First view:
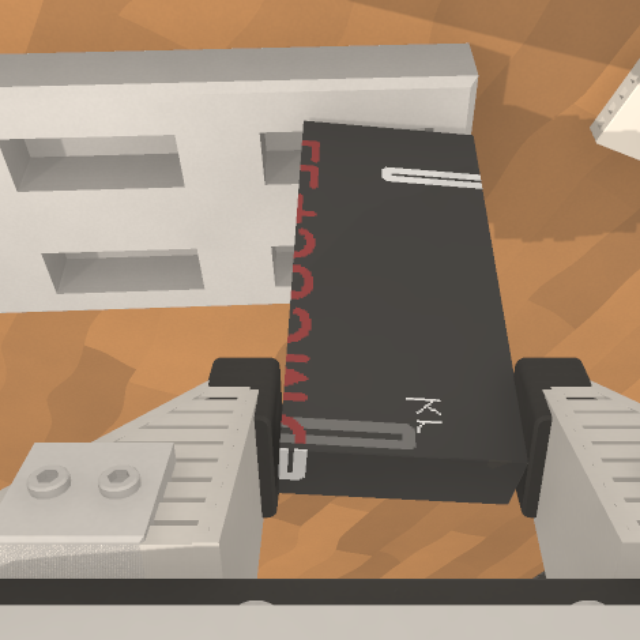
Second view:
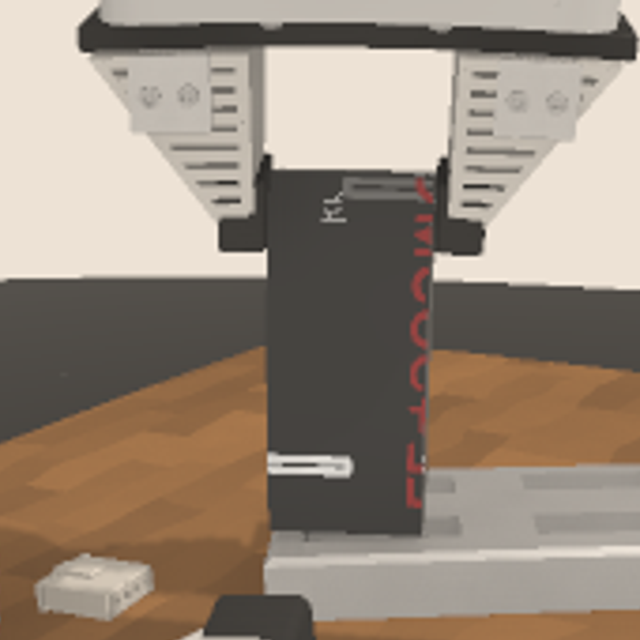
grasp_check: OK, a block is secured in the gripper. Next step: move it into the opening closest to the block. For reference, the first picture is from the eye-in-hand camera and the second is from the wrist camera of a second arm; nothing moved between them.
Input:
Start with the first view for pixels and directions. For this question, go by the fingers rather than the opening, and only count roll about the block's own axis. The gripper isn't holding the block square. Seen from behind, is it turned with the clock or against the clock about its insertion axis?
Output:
It's turned with the clock.
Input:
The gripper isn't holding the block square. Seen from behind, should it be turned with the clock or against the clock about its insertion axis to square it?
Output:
It should be turned against the clock.
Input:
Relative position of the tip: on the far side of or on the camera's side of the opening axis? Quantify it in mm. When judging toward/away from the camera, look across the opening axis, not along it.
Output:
camera's side, 1.8 mm
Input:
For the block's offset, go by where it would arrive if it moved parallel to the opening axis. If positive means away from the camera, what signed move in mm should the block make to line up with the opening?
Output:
+1.8 mm
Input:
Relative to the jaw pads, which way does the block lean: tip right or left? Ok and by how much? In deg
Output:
0 degrees
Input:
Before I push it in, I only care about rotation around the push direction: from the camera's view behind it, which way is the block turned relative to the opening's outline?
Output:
Clockwise
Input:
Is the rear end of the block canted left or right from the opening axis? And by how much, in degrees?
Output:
left, 3 degrees
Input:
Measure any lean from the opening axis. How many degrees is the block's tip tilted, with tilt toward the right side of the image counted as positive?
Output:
3°
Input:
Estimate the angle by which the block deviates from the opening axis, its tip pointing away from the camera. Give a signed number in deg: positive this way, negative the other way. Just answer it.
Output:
-1
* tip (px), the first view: [385, 151]
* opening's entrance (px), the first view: [347, 157]
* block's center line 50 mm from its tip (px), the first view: [392, 313]
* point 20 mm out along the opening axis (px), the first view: [351, 212]
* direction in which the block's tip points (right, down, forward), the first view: [0.00, -0.76, 0.65]
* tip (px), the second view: [347, 525]
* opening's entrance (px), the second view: [382, 528]
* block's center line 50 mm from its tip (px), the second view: [349, 321]
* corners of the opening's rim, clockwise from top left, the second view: [307, 521], [459, 516], [461, 536], [303, 541]
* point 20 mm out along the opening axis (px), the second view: [380, 451]
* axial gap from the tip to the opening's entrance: 2.3 mm
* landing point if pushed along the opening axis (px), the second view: [348, 533]
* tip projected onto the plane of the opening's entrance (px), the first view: [384, 145]
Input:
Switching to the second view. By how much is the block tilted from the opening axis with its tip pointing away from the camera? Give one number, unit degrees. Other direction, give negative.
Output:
-1
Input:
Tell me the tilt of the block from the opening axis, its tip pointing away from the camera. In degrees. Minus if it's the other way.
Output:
-1
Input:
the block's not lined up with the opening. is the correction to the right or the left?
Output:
to the right
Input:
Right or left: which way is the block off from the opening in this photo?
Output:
It's off to the left.
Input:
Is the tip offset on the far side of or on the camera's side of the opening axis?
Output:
camera's side
